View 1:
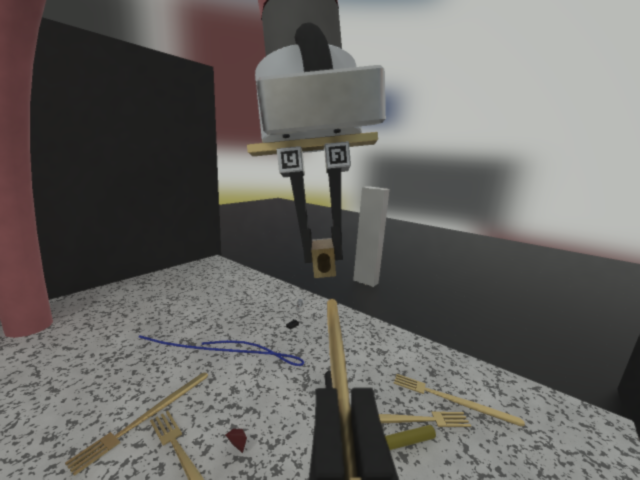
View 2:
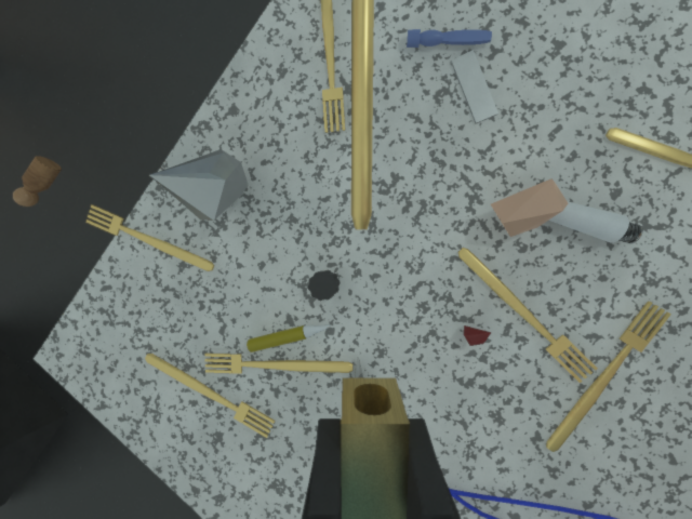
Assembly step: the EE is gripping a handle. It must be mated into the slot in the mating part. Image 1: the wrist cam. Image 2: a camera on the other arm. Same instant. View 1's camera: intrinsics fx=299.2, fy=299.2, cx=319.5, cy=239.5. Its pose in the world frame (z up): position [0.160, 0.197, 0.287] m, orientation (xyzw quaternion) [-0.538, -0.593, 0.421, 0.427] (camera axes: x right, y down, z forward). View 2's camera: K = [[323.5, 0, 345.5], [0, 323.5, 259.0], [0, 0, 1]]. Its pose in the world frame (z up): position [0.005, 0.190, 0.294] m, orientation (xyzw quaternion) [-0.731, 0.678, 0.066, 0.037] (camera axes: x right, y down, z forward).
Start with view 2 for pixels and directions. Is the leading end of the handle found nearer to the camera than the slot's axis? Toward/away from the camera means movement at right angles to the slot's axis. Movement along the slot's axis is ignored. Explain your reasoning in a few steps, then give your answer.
View 2: leading end at (361, 229), slot at (371, 398)
View 1: leading end at (331, 305), slot at (323, 263)
Let g be the gap along the axis, d the offset away from view 2's camera, and s the offset to the right in view 2
s ≈ -3.2 mm
In view 2 it looks 42.7 mm out along the axis: 0.85 g + 0.52 d + 0.01 s = 42.7
In view 1 it looks 23.6 mm out along the axis: 0.25 g + 0.97 d - 0.04 s = 23.6
Solving: g = 42.1 mm, d = 13.3 mm
So: no

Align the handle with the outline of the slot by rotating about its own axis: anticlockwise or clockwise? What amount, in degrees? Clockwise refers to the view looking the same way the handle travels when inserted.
anticlockwise, 5°
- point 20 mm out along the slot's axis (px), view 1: (324, 271)
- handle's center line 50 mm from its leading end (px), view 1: (336, 354)
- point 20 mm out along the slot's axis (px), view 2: (372, 322)
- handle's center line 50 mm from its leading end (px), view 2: (362, 30)
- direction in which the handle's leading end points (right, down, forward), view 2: [0.00, 0.99, 0.15]
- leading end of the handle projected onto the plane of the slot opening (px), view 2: (360, 371)
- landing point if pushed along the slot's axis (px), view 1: (329, 281)
